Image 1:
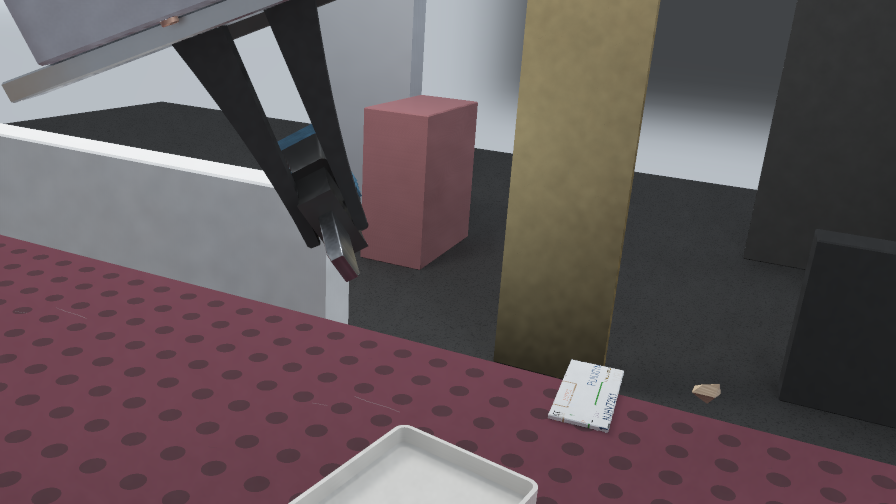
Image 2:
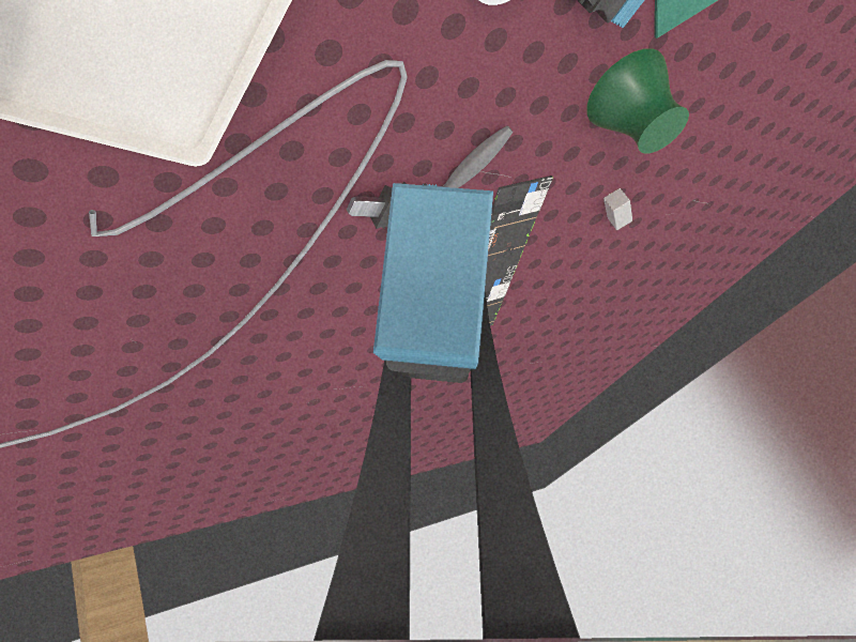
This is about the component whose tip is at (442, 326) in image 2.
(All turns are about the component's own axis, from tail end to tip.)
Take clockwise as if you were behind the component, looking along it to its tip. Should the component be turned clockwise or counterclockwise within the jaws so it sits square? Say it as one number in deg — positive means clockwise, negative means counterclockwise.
-7

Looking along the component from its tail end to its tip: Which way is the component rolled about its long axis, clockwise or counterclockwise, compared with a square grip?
clockwise

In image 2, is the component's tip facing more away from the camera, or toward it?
away

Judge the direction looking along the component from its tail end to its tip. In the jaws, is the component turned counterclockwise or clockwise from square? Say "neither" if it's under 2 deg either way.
clockwise
